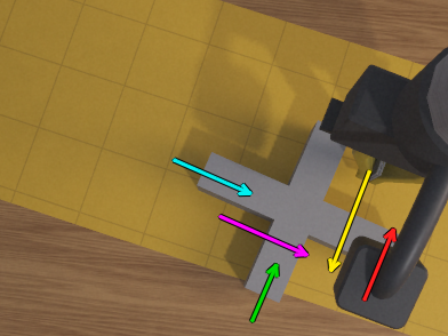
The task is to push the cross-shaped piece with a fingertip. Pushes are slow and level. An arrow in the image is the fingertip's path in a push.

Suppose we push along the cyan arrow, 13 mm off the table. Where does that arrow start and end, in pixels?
From (174, 160) to (249, 193)

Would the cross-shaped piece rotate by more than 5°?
No
